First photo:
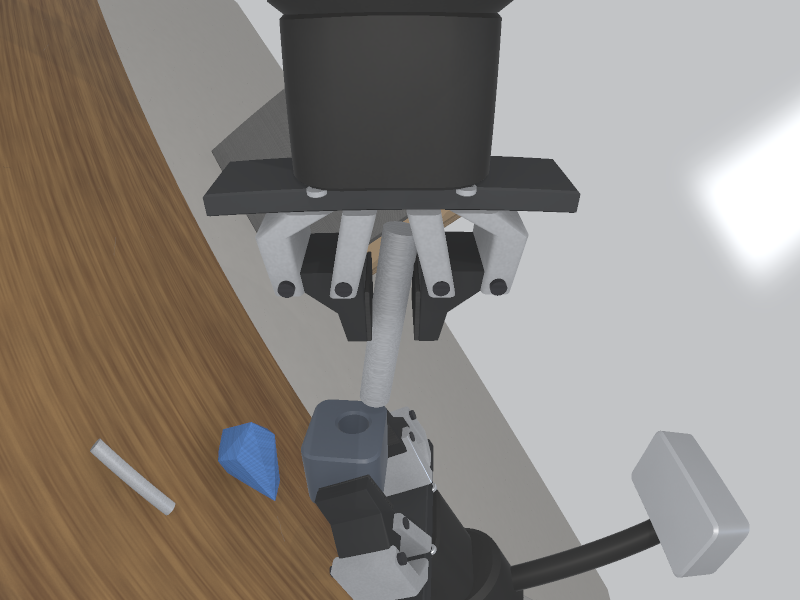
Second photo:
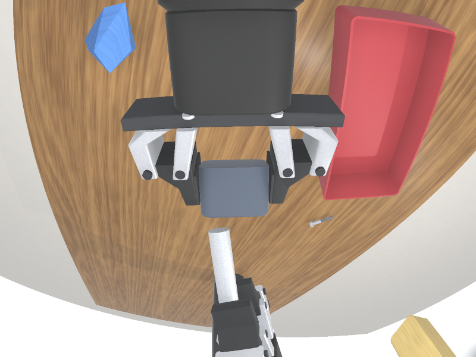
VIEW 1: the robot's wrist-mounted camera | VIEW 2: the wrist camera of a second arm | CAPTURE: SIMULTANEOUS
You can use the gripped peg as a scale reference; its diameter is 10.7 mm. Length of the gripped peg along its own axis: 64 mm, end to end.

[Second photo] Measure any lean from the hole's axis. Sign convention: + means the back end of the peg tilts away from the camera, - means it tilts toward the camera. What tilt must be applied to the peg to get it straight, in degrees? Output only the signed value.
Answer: +9

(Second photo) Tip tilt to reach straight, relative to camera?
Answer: 9° toward the camera.

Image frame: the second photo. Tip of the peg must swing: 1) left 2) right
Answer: 2

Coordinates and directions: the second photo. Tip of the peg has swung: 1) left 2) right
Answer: 1

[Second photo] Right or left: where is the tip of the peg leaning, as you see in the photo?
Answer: left

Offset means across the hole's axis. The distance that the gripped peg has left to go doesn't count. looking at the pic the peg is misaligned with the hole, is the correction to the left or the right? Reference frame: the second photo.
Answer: to the right

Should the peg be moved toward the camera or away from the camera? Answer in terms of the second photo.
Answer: away from the camera

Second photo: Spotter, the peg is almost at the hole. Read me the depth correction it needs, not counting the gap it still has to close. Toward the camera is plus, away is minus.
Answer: -7 mm

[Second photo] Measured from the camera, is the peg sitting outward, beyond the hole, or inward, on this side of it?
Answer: Inward
